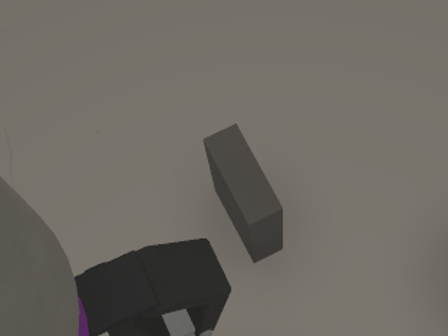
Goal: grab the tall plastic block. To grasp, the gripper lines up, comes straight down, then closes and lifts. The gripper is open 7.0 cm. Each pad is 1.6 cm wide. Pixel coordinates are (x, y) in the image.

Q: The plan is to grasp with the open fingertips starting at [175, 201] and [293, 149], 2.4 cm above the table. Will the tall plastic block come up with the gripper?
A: Yes.
